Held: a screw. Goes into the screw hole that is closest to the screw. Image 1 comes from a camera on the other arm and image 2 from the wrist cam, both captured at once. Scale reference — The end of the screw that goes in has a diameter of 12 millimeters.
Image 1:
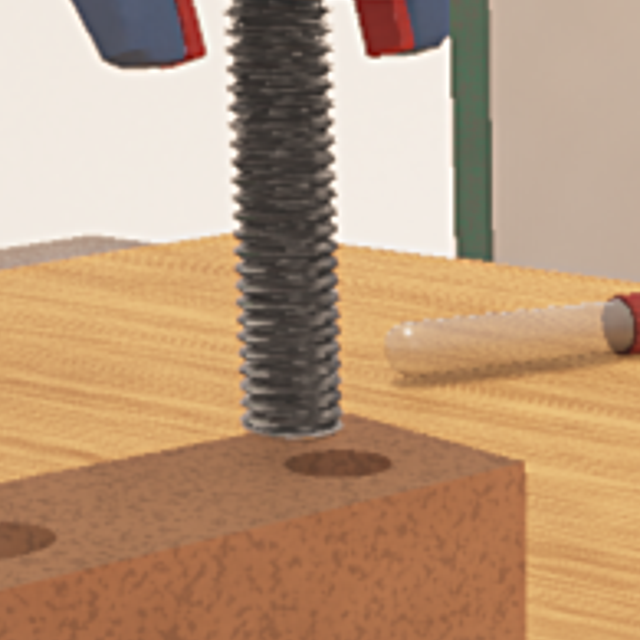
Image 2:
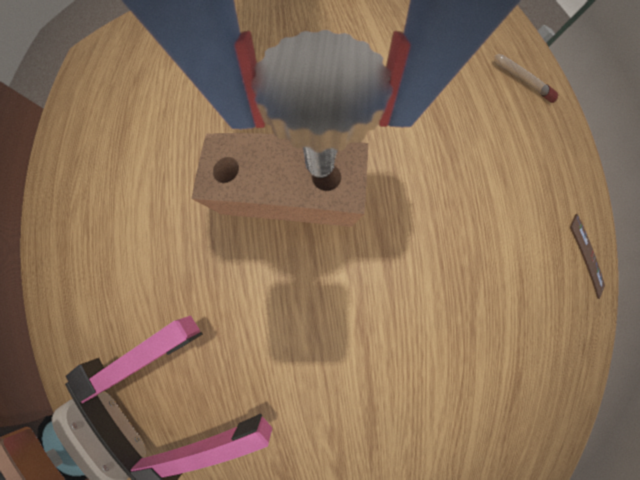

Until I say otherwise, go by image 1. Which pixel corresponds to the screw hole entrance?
(338, 463)
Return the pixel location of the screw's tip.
(292, 428)
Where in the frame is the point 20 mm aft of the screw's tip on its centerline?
(286, 256)
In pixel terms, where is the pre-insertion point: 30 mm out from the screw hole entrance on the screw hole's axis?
(325, 202)
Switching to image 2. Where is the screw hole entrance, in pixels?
(326, 177)
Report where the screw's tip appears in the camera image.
(319, 163)
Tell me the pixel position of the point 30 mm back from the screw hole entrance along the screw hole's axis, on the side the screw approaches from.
(330, 145)
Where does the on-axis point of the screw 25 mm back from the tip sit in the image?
(320, 138)
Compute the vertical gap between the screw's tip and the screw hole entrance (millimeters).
4.0
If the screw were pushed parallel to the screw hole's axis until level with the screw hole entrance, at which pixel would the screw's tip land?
(319, 167)
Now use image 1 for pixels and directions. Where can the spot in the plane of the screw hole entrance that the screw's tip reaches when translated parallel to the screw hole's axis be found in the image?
(294, 461)
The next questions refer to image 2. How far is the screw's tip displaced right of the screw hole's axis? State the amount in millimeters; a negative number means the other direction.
-3.2
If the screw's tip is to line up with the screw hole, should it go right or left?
right
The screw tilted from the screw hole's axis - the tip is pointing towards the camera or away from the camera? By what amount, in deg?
2.8° away
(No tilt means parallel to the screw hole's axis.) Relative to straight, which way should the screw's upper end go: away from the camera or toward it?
Its upper end should go away from the camera.
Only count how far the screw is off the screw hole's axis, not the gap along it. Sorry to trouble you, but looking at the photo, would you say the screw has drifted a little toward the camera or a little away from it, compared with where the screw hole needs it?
away
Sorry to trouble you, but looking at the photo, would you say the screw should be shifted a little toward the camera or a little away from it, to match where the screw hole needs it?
toward
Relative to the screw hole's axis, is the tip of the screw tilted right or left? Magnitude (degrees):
0.3° right
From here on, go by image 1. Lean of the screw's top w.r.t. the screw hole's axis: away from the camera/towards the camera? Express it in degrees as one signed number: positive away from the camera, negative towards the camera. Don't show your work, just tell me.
-2.4
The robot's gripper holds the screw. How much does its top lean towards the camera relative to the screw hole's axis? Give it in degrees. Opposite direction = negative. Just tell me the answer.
2.4
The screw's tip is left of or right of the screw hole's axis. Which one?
left
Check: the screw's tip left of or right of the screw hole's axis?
left
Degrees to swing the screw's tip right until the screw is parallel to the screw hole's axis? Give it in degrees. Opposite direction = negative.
1.5
